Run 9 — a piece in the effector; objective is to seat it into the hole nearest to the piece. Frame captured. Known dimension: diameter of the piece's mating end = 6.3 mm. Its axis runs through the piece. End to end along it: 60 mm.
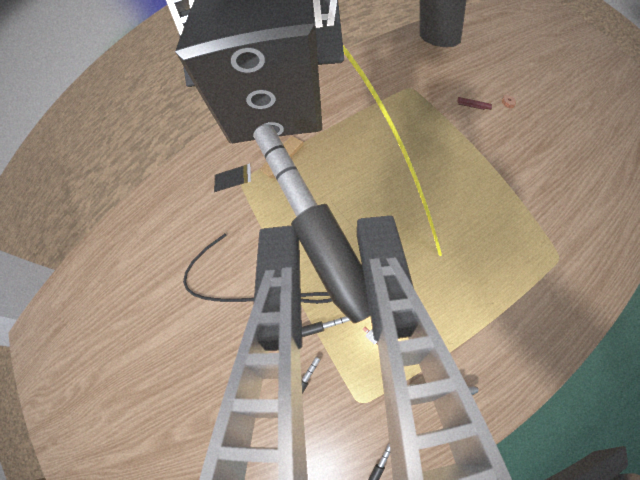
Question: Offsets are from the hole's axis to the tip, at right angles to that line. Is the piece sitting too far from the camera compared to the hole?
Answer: No
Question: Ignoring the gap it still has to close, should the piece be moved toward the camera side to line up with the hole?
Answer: No
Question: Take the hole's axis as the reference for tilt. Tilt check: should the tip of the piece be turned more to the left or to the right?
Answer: right
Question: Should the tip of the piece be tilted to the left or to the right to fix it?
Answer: The tip should be tilted to the right.
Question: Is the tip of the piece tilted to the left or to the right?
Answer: The tip is tilted to the left.
